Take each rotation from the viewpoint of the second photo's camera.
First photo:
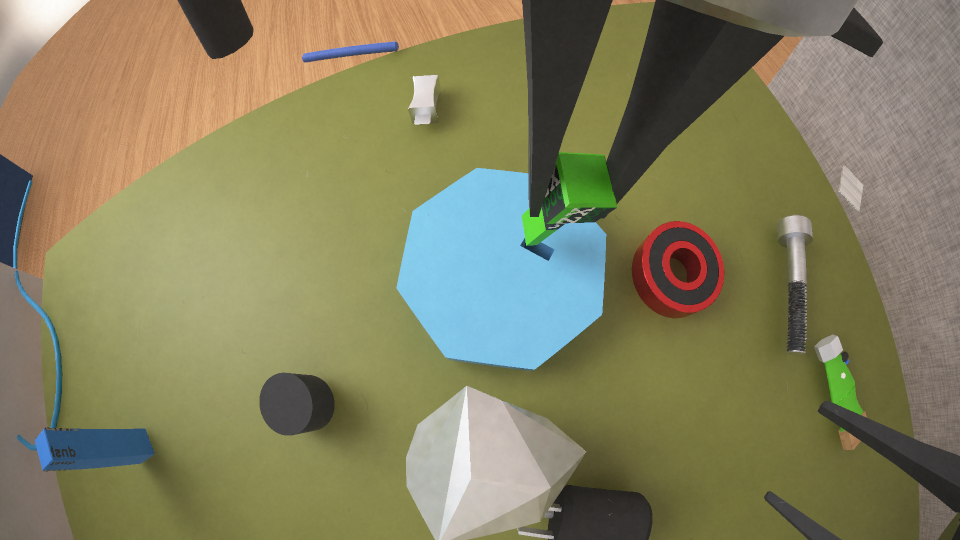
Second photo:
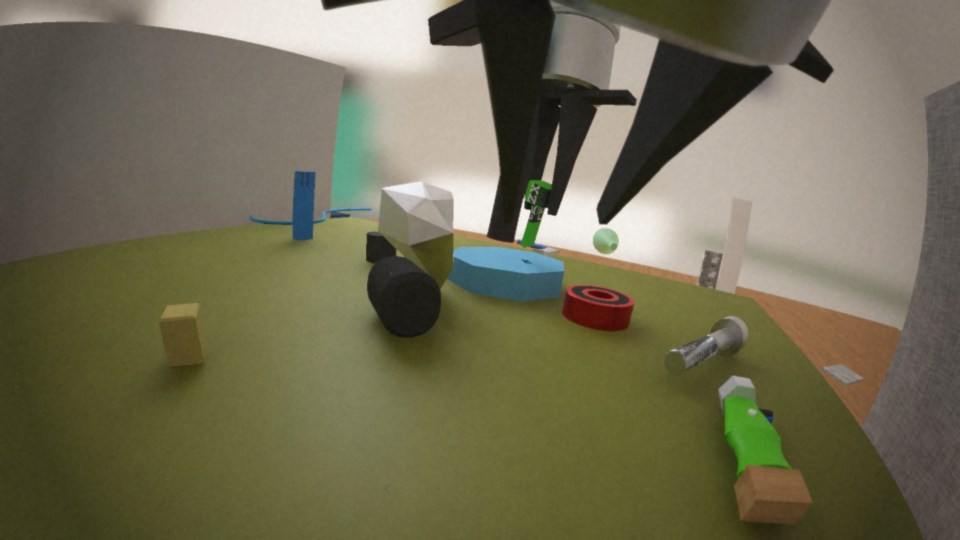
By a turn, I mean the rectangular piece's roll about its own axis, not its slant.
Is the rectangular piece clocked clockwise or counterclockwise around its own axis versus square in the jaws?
Counterclockwise
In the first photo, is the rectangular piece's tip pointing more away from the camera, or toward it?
Away
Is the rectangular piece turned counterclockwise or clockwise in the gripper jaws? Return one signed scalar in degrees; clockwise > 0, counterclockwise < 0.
-7
